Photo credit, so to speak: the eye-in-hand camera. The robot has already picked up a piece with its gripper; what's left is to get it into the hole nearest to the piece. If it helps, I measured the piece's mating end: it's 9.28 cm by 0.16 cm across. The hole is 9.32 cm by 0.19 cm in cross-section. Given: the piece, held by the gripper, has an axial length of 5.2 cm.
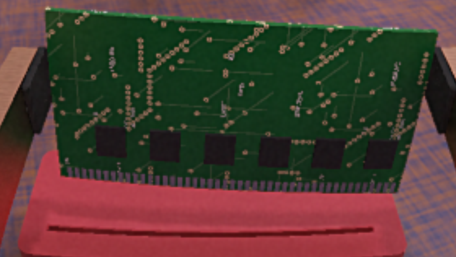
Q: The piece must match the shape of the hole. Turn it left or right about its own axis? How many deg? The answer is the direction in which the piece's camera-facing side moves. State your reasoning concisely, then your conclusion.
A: Across its leading end, its midline runs from (69, 175) to (389, 191)
Matched to the hole, that would run from (68, 179) to (388, 188)
So it's rolled about 2° left
Answer: right, 2°
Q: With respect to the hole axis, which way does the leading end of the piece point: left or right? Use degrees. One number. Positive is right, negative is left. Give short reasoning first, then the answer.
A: Leading end at (230, 188)
50 mm back along its center line: (243, 27)
If it were straight, that would be at (235, 33)
The difference has a component of 8.4 px right
At about 4.4 px/mm, that's 8.4 / 4.4 = 1.9 mm
Its top leans asin(1.9 / 50) = 2° that way, so its leading end points left
Answer: -2
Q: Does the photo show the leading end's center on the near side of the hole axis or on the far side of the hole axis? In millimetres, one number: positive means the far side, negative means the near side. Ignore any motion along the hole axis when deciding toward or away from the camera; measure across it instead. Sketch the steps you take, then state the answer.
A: Leading end at (230, 188), hole at (210, 234)
Gap along the axis ≈ 15.0 mm
Pushed straight in, it lands at (229, 224)
Its miss has a component of 10.2 px to the far side
Scale that way ≈ 2.62 px/mm
Offset = 10.2 / 2.62 = 3.9 mm
Answer: 3.9
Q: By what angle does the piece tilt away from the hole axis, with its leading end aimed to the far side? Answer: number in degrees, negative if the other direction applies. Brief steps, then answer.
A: Leading end at (230, 188)
50 mm back along its center line: (243, 27)
If it were straight, that would be at (235, 33)
The difference has a component of 6.8 px to the far side
At about 2.31 px/mm, that's 6.8 / 2.31 = 2.9 mm
Its top leans asin(2.9 / 50) = 3° that way, so its leading end points to the near side
Answer: -3
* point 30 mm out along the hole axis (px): (210, 158)
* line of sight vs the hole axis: 40°
